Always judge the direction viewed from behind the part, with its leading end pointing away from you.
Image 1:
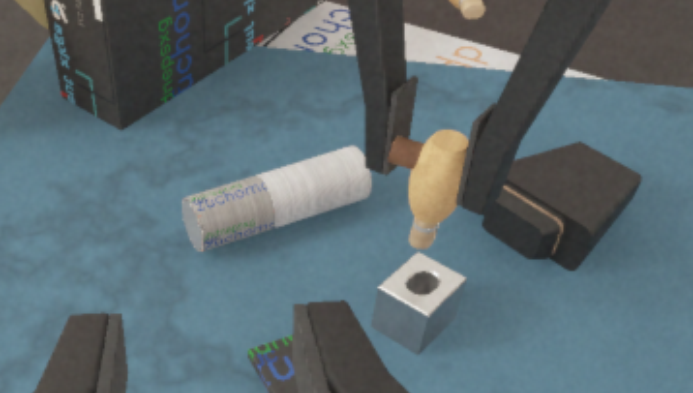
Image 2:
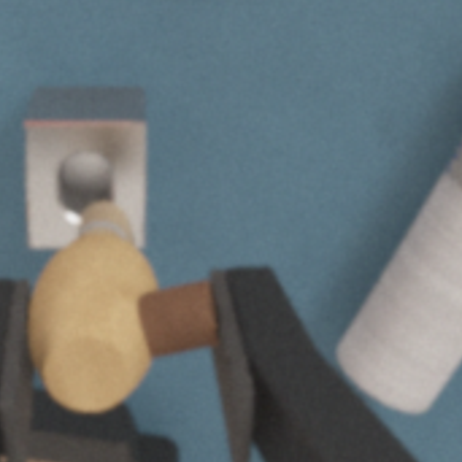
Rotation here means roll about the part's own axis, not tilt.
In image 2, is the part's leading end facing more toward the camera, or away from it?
away
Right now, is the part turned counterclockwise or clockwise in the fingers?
counterclockwise
